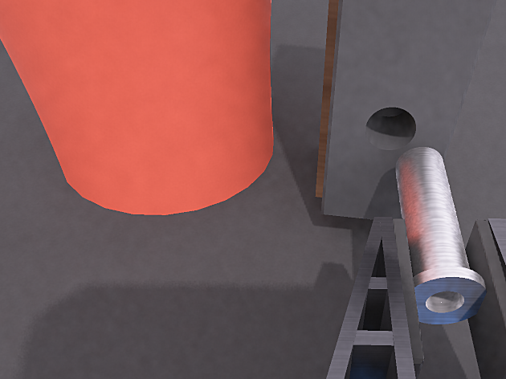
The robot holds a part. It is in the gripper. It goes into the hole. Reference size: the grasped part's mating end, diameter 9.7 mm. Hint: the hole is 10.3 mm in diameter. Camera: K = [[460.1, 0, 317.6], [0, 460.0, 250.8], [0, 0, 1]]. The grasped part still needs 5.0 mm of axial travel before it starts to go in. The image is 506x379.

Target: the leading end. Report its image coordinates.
(419, 166)
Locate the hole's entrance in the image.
(390, 129)
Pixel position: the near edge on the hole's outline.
(388, 107)
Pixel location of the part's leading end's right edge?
(443, 163)
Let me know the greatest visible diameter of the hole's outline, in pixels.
51 px
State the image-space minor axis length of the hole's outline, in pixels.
43 px
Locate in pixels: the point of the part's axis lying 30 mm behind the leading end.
(441, 283)
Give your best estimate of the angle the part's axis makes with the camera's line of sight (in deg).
39.7 degrees
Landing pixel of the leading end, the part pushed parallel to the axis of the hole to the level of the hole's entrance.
(417, 151)
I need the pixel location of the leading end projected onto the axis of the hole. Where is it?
(390, 144)
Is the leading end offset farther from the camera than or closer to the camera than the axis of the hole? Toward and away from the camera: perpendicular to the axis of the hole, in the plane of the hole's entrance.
farther
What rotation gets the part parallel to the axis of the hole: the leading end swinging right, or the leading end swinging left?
right
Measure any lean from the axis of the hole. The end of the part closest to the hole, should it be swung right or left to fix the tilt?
It should be swung right.
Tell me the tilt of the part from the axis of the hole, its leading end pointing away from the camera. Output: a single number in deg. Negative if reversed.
-0.9
